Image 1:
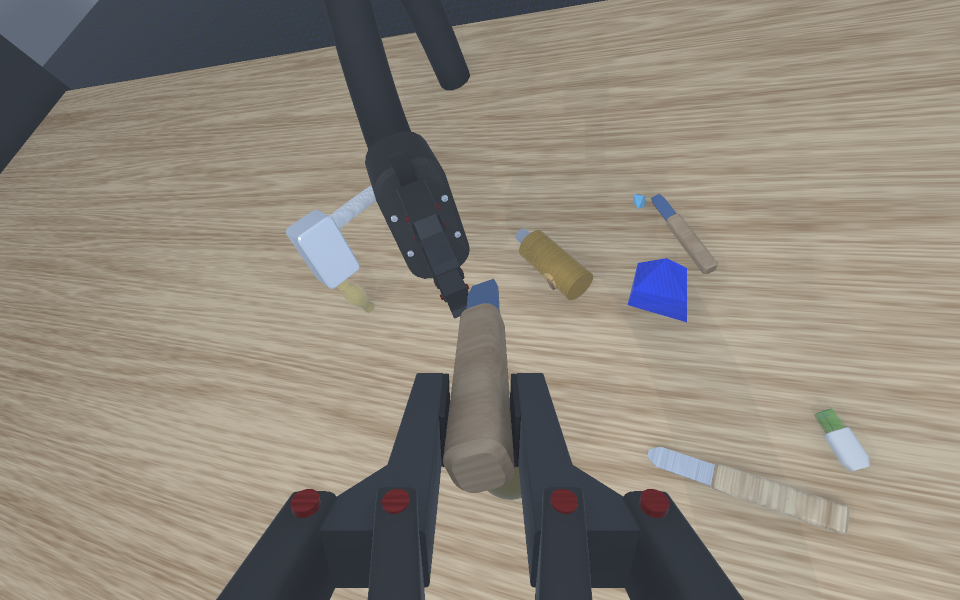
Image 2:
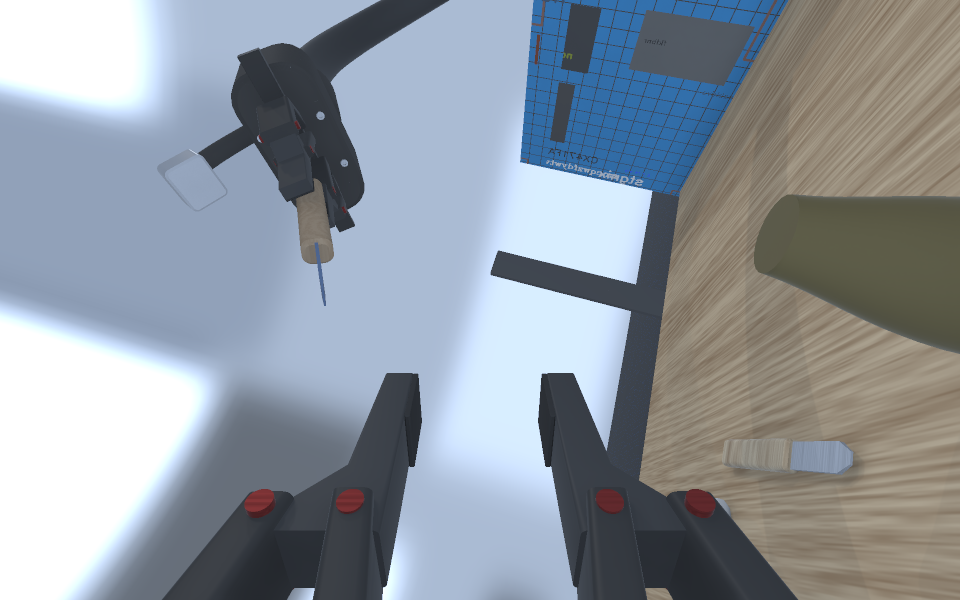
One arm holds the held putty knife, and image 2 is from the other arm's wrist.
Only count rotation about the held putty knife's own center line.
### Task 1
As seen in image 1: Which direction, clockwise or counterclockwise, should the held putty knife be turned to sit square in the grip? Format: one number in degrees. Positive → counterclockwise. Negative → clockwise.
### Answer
-21
